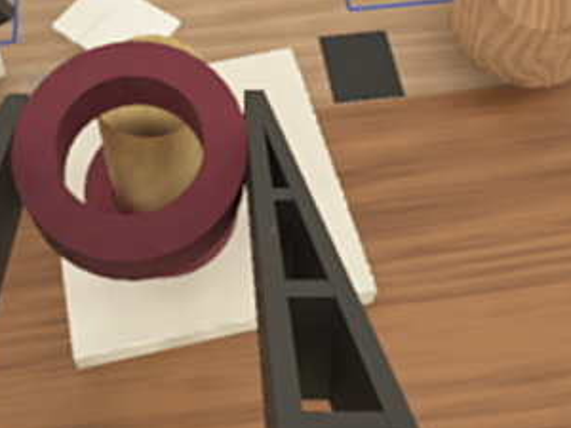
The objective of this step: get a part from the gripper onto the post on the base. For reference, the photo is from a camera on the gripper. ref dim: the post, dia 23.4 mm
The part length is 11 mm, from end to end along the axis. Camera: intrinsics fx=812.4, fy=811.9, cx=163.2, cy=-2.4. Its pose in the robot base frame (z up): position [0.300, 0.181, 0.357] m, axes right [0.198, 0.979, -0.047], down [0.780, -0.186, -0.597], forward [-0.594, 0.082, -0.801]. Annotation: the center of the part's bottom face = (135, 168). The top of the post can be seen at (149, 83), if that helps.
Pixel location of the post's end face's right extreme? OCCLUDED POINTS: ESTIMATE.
(208, 75)
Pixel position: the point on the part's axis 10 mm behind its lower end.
(129, 145)
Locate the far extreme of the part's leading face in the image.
(122, 73)
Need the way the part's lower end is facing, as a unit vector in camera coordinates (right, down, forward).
[0.06, 0.56, 0.83]
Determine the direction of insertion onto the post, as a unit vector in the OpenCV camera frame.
[0.05, 0.60, 0.80]
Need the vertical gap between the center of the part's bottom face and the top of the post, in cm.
0.79 cm
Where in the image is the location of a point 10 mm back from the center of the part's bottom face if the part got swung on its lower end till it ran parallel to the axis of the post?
(130, 142)
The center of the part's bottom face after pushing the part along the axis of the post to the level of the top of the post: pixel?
(138, 187)
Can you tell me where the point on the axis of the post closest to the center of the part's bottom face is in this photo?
(147, 62)
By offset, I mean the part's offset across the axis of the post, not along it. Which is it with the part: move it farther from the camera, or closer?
Move it farther from the camera, 21.2 mm.
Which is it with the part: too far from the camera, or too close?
Too close to the camera, 21.2 mm.
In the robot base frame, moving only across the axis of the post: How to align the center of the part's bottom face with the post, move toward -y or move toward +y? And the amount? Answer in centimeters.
+y, 0.60 cm
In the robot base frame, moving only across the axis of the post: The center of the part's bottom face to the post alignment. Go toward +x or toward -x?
-x
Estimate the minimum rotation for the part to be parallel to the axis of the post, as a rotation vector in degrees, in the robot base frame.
[-1, -2, 0]
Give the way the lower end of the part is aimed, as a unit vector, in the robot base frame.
[-0.04, 0.02, -1.00]
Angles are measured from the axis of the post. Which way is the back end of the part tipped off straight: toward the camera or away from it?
The back end is tipped toward the camera.
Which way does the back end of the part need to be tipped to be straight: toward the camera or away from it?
The back end needs to be tipped away from the camera.
